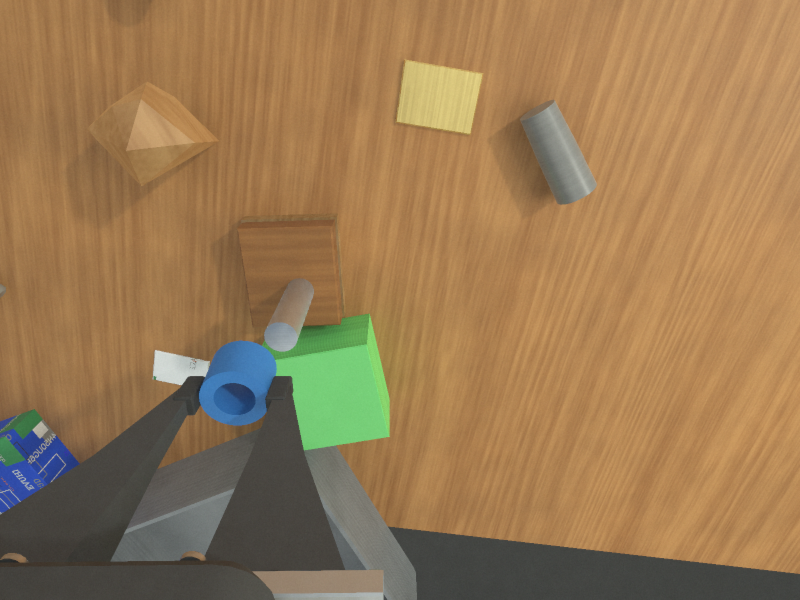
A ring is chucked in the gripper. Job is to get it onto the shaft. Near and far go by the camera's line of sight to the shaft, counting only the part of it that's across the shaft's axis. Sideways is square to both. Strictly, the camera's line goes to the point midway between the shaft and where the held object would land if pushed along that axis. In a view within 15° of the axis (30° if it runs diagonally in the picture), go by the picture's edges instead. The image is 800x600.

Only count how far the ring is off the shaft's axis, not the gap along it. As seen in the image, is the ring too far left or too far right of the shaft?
Too far left

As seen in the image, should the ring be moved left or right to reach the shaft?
Right

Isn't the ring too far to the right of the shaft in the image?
No

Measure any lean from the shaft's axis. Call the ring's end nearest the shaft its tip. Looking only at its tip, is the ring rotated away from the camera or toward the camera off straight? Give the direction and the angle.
Toward the camera, 2°

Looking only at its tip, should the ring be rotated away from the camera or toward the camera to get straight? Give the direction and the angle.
Away from the camera, 2°

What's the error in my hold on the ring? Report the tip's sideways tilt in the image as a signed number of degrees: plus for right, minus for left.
-6°

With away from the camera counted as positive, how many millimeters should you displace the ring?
-7.9 mm

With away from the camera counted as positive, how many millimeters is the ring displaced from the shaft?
7.9 mm
